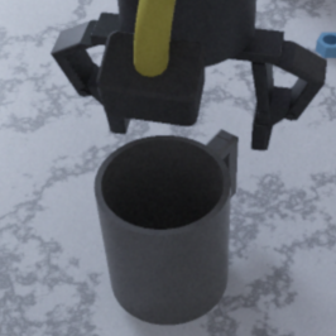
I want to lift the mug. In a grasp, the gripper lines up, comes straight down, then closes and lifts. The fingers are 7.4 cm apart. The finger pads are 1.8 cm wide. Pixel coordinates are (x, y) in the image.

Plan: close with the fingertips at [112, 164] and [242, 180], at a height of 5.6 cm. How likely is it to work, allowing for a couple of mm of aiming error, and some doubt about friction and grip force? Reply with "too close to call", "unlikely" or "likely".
likely
